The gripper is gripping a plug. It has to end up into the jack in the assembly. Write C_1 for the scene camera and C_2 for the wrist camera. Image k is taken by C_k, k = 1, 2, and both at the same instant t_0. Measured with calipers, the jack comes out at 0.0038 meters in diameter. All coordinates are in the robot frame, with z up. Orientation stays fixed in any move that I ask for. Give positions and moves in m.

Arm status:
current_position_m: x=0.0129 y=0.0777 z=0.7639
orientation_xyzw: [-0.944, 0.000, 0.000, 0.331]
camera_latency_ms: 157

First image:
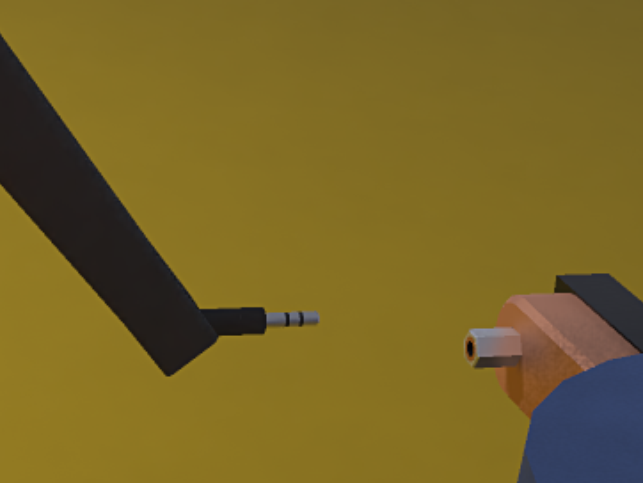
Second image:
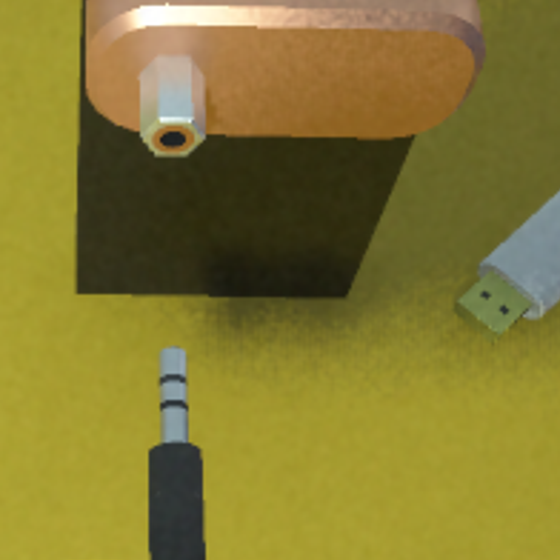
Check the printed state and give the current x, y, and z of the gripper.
x=0.0129 y=0.0777 z=0.7639
